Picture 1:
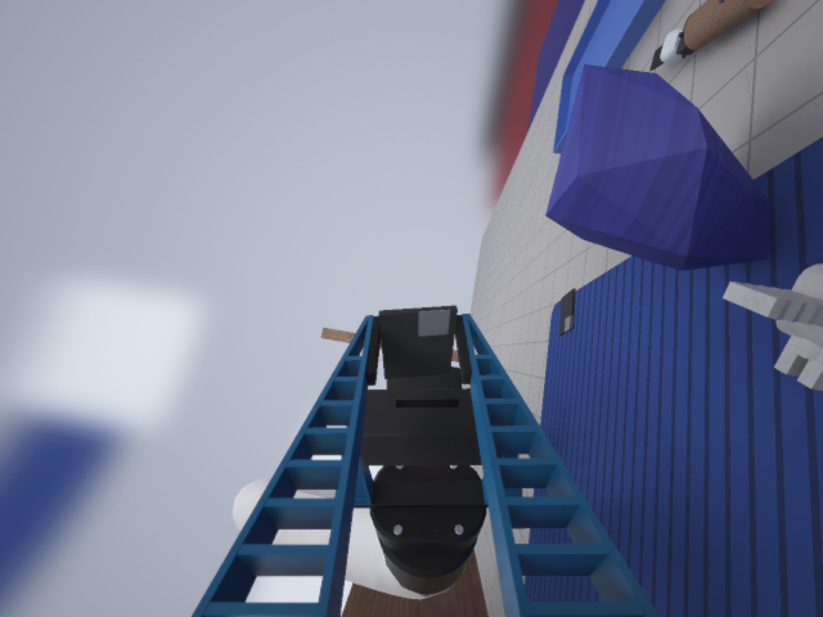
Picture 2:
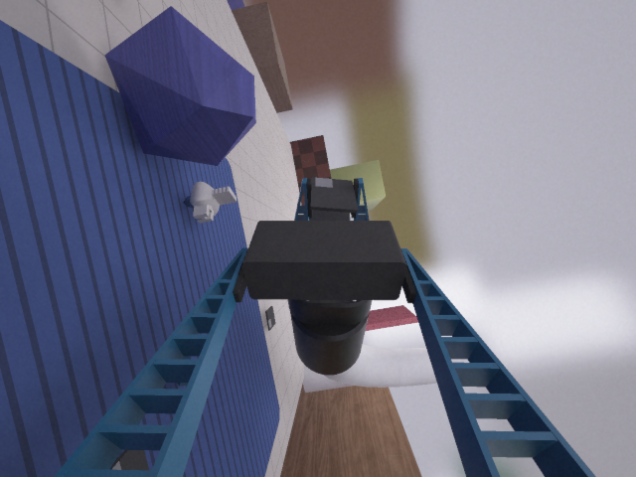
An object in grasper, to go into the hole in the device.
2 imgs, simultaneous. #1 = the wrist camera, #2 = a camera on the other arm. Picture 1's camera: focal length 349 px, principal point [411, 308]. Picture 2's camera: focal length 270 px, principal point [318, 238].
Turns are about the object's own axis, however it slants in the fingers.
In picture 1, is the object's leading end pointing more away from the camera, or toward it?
away
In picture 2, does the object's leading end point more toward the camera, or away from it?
toward
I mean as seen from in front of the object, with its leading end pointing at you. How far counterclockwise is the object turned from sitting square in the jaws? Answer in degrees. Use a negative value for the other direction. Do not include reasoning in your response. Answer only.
-6
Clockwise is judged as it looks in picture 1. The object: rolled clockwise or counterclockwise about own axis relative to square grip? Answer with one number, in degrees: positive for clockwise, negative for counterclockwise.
-6
